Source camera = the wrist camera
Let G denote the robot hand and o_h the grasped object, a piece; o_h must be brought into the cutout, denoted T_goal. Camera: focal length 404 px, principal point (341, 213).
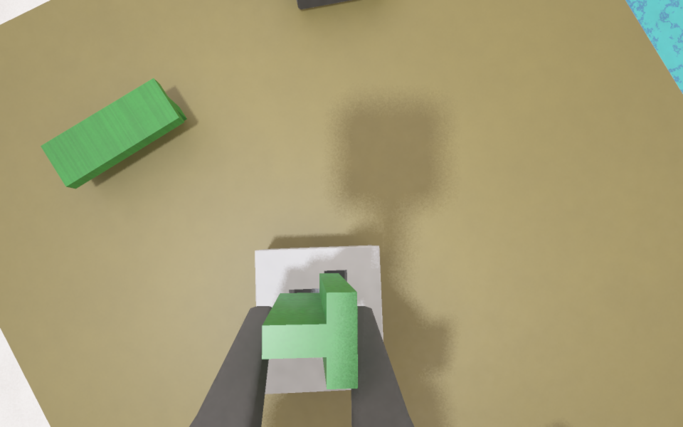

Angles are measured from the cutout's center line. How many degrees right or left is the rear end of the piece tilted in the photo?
3° right.
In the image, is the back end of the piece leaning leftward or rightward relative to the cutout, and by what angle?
Rightward, 3°
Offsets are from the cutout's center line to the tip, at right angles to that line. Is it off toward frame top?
Yes
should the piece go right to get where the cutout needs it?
yes
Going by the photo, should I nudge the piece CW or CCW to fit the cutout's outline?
Nudge it 2° CCW.
